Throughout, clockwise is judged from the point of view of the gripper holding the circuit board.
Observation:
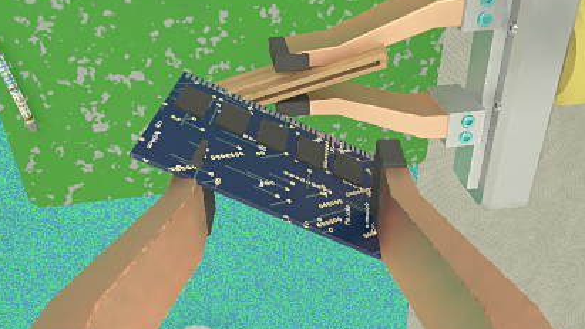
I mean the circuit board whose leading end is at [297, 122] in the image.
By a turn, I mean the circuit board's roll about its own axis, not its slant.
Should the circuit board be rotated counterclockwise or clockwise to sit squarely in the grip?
Counterclockwise
